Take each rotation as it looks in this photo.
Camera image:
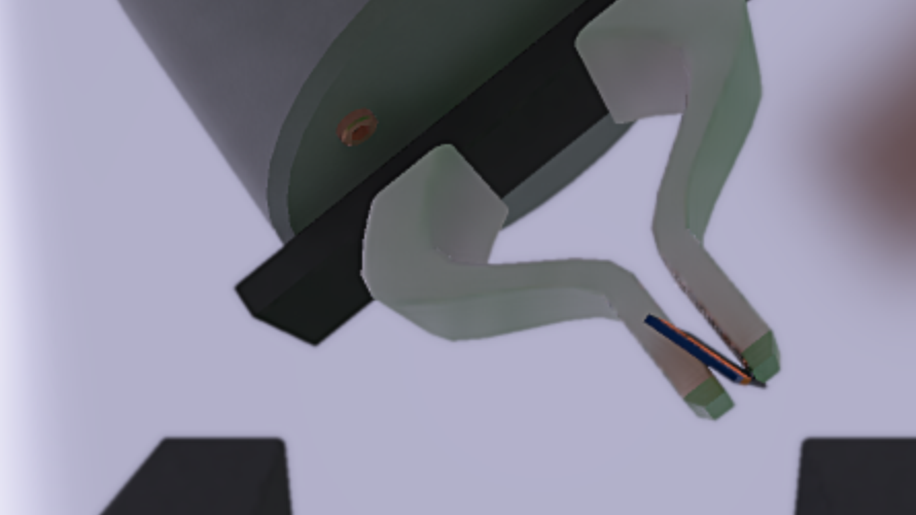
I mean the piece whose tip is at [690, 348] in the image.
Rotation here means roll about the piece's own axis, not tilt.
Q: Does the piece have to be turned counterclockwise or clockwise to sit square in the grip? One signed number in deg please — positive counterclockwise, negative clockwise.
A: -16.9

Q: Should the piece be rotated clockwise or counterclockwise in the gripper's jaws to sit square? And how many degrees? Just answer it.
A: 16.9° clockwise
